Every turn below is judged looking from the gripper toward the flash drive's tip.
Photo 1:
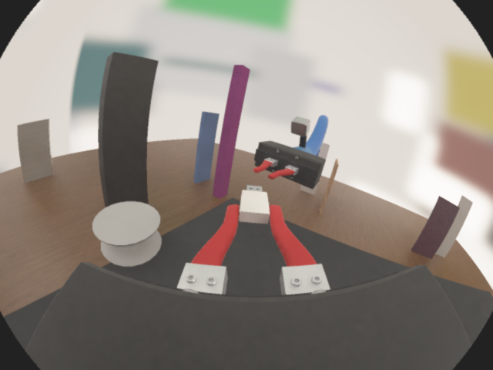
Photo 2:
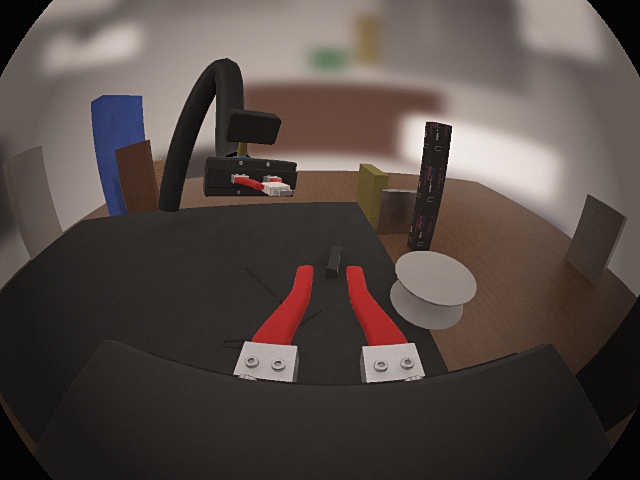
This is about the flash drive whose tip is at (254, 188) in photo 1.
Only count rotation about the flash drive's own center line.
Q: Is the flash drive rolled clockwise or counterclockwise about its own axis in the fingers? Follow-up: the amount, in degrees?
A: Clockwise, 6 deg
